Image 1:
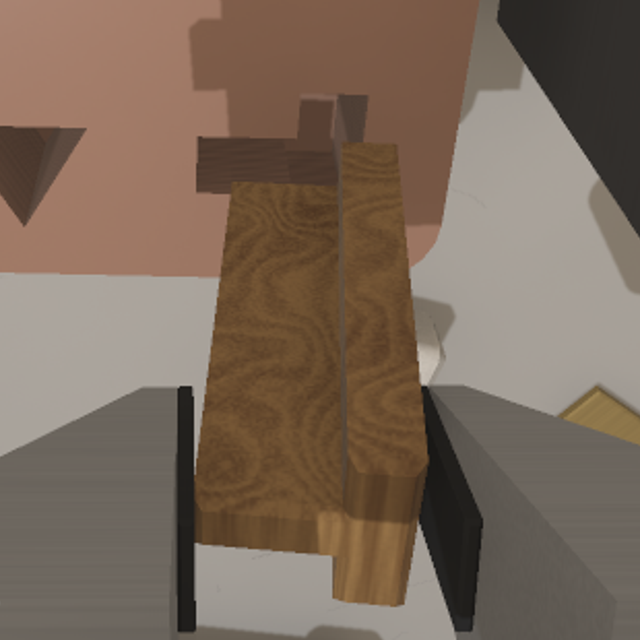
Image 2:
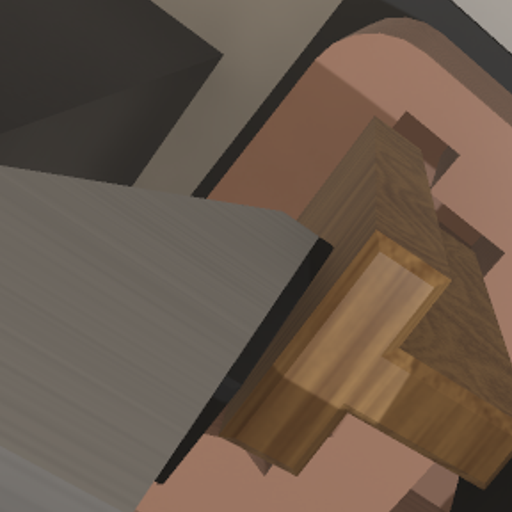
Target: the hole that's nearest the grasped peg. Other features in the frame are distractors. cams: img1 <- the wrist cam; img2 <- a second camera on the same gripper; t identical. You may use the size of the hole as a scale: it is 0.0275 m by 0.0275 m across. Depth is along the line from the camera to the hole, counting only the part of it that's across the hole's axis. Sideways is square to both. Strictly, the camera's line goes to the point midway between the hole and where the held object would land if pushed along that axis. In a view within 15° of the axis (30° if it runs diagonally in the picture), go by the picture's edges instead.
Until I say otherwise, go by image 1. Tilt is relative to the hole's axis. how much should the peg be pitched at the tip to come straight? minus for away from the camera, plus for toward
-3°
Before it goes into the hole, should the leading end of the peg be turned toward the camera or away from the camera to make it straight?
away
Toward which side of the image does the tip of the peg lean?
Right
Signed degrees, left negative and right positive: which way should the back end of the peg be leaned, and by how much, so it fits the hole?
+7°
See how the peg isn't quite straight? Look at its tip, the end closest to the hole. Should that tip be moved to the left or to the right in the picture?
Left
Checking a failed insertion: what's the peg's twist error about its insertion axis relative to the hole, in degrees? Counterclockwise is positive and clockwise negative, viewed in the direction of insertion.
2°
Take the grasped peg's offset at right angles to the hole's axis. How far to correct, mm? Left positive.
4 mm
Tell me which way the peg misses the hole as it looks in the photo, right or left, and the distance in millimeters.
Right, 4 millimeters
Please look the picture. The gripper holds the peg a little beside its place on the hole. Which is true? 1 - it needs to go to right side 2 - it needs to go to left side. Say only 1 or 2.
2
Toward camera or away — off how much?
1 mm away from the camera.
